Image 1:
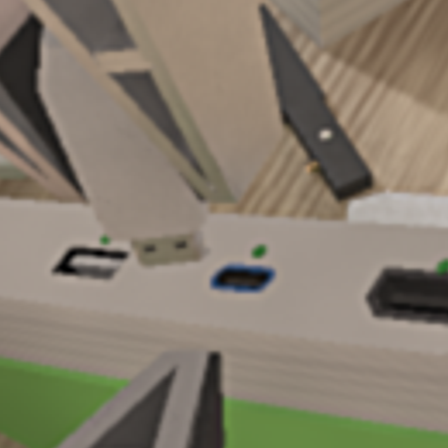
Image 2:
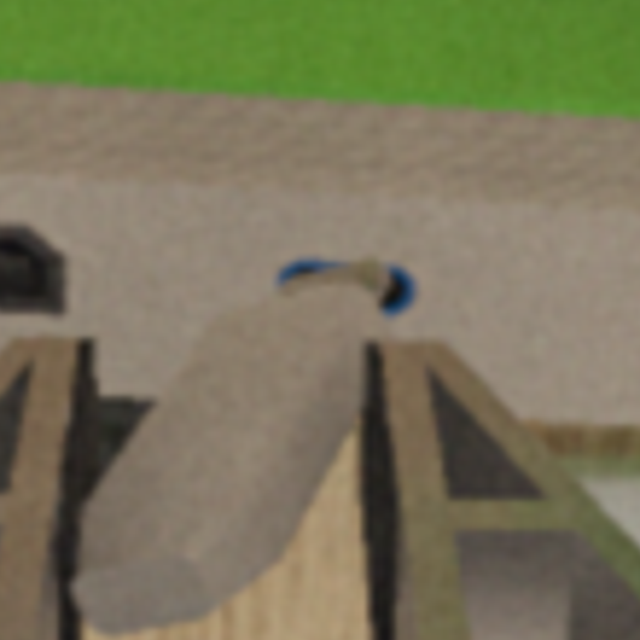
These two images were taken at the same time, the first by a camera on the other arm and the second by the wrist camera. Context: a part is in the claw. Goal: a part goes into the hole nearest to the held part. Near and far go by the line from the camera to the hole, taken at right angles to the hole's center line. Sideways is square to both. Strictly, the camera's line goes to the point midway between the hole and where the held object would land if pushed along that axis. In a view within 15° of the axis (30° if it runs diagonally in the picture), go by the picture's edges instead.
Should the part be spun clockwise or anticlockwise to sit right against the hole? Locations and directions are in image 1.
clockwise
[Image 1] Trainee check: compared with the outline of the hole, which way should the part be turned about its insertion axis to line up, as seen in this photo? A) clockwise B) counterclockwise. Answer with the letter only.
A
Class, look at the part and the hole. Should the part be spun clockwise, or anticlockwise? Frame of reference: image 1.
clockwise
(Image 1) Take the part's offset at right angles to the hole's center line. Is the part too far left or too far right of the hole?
left
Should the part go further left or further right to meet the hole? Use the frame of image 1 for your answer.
right
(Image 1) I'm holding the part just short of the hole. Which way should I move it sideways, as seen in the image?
Right.
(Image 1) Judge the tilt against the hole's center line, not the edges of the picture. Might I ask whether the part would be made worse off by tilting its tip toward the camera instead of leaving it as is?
No
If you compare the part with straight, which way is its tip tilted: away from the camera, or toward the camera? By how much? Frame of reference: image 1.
Away from the camera, 16 degrees
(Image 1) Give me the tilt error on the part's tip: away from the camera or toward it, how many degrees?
Away from the camera, 16°
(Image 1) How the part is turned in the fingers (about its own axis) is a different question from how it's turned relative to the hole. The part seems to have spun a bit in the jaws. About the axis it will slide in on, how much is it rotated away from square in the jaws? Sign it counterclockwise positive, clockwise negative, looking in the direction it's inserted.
26°
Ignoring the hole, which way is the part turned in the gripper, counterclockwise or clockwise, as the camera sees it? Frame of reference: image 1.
It's turned counterclockwise in the gripper.
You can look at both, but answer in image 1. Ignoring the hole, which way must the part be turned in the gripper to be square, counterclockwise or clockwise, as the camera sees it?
It must be turned clockwise in the gripper.
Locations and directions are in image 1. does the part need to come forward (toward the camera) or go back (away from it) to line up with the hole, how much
back, 5 mm
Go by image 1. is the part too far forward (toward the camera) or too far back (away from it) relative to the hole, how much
too far forward, 5 mm
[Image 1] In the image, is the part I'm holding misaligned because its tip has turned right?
No
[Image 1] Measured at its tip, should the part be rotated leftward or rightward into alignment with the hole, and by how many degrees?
Rightward, 10°
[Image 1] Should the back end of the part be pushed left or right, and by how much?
Left, 10°
